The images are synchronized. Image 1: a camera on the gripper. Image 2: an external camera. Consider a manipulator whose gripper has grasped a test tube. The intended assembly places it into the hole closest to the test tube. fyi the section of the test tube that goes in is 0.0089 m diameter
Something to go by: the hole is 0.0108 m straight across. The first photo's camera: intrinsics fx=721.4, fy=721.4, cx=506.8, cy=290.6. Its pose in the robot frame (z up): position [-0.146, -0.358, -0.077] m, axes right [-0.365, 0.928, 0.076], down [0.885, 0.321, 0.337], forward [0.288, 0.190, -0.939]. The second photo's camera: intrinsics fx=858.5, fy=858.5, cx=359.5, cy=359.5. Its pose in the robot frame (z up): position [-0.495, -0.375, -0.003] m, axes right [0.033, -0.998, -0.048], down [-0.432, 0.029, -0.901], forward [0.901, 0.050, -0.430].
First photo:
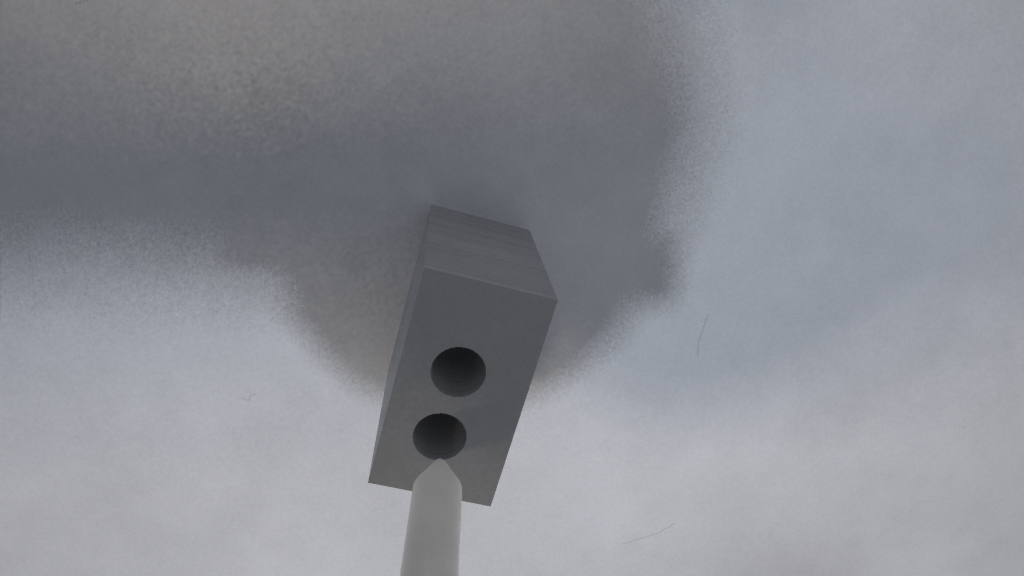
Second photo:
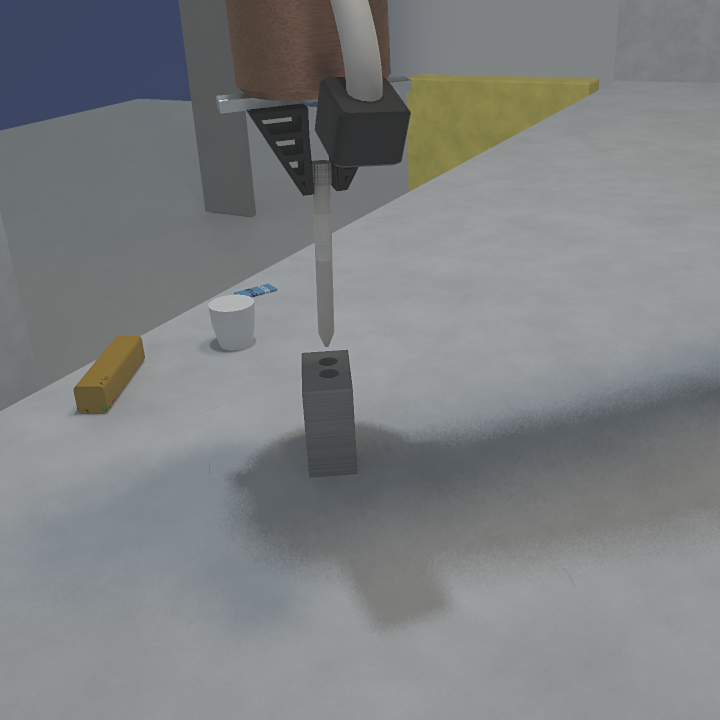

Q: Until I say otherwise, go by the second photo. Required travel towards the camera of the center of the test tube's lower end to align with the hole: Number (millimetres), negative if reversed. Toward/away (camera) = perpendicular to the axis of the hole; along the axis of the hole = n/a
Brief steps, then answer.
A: The second photo: tip at (326, 346), hole at (328, 361)
The first photo: tip at (440, 463), hole at (439, 437)
Let g be the gap along the axis, d the offset away from the second photo's camera, and s the offset to the right in the second photo
s ≈ -0.2 mm
In the second photo it looks 8.3 mm out along the axis: 0.9 g + 0.43 d = 8.3
In the first photo it looks 4.9 mm out along the axis: 0.52 g + 0.83 d - 0.19 s = 4.9
Solving: g = 9.2 mm, d = 0.1 mm
Final answer: +0.1

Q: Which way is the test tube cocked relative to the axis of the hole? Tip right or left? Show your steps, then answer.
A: Tip at (326, 346)
50 mm back along its center line: (323, 256)
If it were straight, that would be at (320, 258)
The difference has a component of 3.5 px right
At about 1.93 px/mm, that's 3.5 / 1.93 = 1.8 mm
Its tail end leans asin(1.8 / 50) = 2° that way, so its tip points left
Final answer: left

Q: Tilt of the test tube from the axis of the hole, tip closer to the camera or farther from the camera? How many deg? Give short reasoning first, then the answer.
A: Tip at (326, 346)
50 mm back along its center line: (323, 256)
If it were straight, that would be at (320, 258)
The difference has a component of 1.4 px farther from the camera
At about 0.62 px/mm, that's 1.4 / 0.62 = 2.3 mm
Its tail end leans asin(2.3 / 50) = 3° that way, so its tip points closer to the camera
Final answer: 3 degrees closer
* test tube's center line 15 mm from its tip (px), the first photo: (434, 515)
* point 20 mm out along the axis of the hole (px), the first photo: (438, 497)
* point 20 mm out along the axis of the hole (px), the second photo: (325, 328)
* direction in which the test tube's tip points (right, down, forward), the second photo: [0.01, 0.92, 0.39]
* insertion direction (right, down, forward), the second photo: [0.05, 0.90, 0.43]
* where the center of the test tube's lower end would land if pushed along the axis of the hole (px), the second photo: (327, 361)
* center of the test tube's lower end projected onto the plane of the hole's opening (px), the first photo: (440, 438)

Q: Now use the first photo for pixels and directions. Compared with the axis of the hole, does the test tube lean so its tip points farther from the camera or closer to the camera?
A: closer

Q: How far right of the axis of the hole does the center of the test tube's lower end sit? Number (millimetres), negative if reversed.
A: +0.2

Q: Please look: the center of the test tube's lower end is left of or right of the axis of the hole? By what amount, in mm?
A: 0.2 mm right
